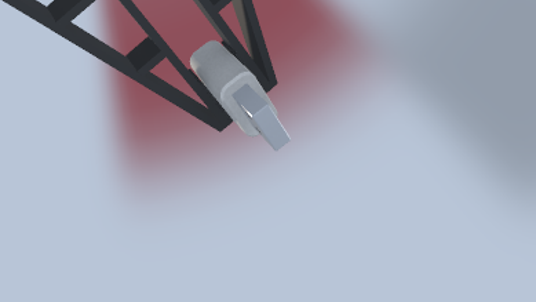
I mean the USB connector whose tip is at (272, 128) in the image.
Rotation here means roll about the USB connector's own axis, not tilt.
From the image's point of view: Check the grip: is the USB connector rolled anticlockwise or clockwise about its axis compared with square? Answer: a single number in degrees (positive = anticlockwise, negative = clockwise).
-3

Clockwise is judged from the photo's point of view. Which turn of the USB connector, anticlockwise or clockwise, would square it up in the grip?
anticlockwise
